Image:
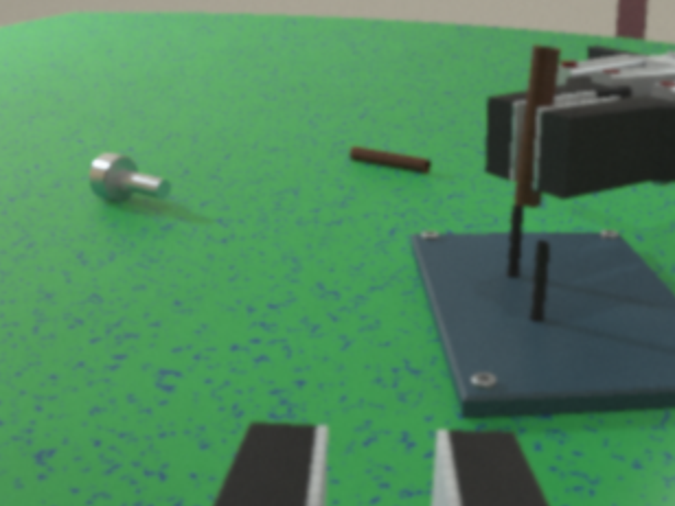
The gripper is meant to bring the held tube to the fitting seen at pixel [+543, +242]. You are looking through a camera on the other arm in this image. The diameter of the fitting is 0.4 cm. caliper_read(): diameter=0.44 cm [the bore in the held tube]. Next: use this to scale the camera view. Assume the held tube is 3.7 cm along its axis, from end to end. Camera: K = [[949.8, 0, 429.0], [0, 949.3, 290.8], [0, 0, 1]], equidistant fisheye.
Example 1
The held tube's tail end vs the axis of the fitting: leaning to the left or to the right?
Right

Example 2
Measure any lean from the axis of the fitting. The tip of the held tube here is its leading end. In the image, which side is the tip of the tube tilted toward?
Left

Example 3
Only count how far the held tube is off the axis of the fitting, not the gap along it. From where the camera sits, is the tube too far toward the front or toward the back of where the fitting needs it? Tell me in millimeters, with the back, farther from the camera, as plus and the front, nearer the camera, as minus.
-10.3 mm

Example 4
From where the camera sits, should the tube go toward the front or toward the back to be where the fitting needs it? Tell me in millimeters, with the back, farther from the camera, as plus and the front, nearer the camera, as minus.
+10.3 mm

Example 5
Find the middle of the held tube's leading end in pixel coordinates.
(527, 204)

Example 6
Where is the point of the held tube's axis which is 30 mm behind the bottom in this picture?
(543, 77)

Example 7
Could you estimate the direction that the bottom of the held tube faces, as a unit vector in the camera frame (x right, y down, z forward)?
[-0.10, 0.94, 0.33]

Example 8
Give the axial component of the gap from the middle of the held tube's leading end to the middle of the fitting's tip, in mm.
12.7 mm

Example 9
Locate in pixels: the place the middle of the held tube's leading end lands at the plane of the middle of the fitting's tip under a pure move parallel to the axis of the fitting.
(523, 255)
